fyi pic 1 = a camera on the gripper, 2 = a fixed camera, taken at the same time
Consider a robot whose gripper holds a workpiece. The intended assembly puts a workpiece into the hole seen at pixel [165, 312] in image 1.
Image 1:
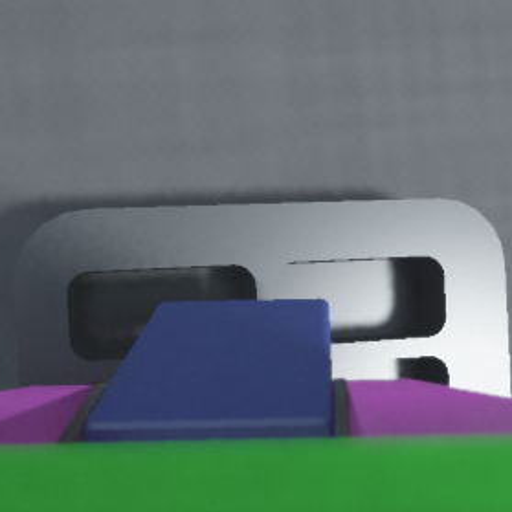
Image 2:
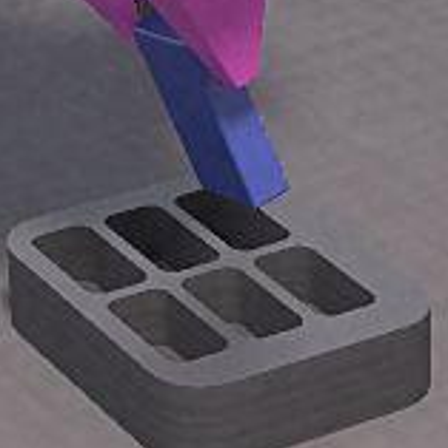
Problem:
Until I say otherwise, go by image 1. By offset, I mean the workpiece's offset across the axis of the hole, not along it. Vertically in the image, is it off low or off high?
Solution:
Low

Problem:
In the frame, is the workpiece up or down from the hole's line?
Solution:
It's down from the line in the frame.

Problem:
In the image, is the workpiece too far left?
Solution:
No

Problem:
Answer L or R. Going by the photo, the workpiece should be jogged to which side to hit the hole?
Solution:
L

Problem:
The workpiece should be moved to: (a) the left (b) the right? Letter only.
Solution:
a

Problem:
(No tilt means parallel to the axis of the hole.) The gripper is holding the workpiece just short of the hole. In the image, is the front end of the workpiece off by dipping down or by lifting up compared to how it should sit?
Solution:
up

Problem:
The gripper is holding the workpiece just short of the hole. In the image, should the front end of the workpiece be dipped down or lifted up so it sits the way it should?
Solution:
down

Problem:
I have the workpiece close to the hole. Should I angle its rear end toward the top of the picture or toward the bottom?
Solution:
Top

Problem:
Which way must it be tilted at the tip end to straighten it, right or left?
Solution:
left

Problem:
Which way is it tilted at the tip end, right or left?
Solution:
right

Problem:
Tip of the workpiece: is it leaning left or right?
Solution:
Right.
